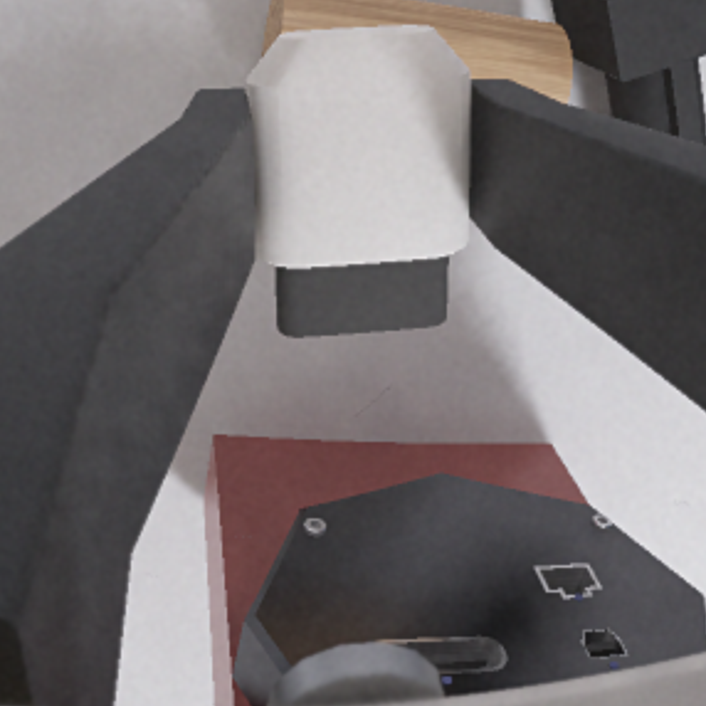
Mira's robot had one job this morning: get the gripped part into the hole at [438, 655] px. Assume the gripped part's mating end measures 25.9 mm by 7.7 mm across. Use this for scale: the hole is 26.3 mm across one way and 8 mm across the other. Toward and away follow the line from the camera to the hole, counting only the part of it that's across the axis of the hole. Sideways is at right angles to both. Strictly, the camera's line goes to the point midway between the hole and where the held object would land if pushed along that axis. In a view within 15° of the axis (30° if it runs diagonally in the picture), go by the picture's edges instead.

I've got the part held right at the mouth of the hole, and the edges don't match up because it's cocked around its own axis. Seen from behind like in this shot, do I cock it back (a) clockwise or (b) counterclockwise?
b
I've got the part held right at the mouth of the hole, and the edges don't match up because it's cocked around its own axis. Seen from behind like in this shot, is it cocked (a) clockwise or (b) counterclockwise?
a
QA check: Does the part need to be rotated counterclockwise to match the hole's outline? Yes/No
Yes
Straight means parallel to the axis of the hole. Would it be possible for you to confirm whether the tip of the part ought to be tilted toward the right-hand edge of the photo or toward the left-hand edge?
It ought to be tilted toward the left-hand edge.
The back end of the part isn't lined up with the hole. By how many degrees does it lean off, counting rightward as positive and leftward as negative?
-10°
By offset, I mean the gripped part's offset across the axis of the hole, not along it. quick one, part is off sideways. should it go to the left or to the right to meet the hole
to the right
